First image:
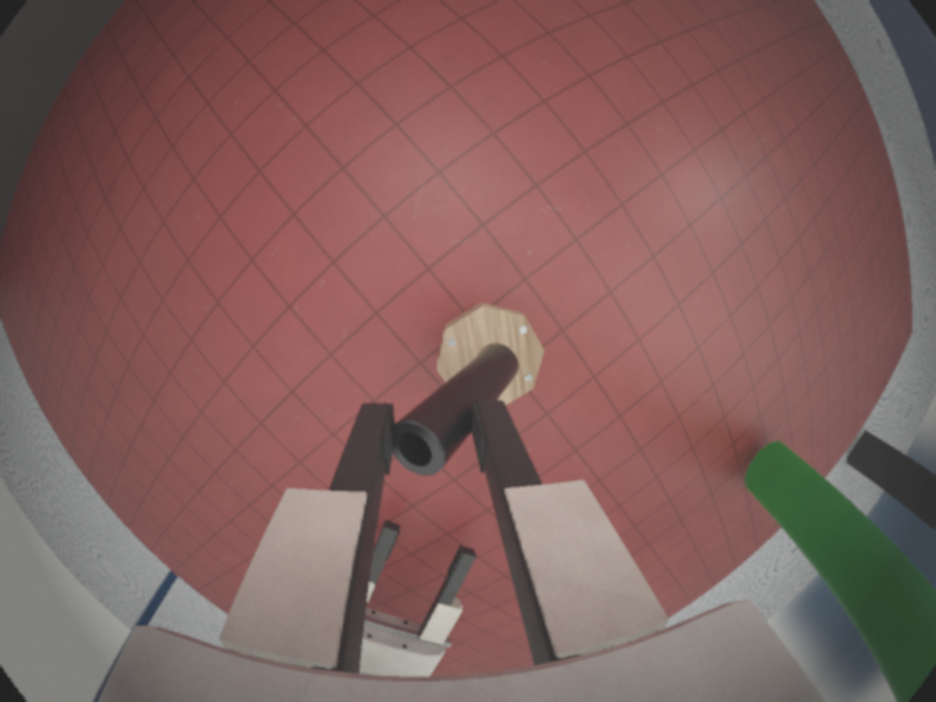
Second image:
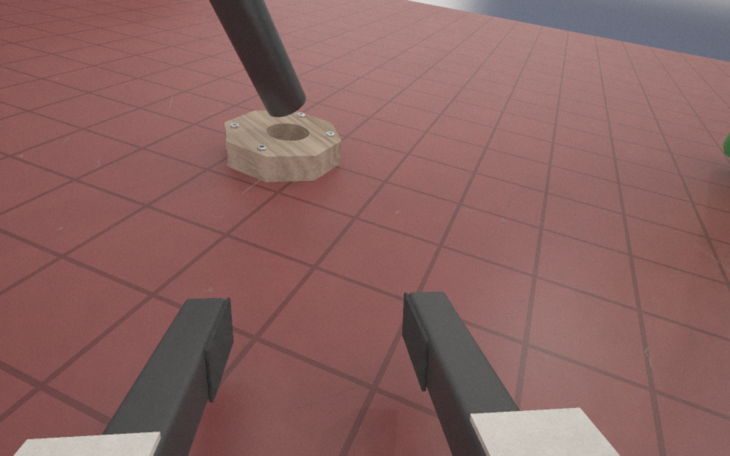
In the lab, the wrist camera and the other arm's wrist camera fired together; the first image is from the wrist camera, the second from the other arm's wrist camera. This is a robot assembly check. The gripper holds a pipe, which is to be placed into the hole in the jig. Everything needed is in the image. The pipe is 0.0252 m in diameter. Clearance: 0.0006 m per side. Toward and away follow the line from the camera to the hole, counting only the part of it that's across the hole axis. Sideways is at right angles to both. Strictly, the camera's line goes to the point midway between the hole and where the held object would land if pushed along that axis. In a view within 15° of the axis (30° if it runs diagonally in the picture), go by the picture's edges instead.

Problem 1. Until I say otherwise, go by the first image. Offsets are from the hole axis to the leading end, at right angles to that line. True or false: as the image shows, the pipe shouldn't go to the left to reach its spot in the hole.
False

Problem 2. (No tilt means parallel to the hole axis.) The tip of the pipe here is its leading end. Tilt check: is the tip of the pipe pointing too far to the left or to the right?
right

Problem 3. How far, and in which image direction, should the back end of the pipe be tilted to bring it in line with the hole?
25° to the right

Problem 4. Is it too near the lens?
Yes

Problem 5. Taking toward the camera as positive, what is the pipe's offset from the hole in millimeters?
3.3 mm
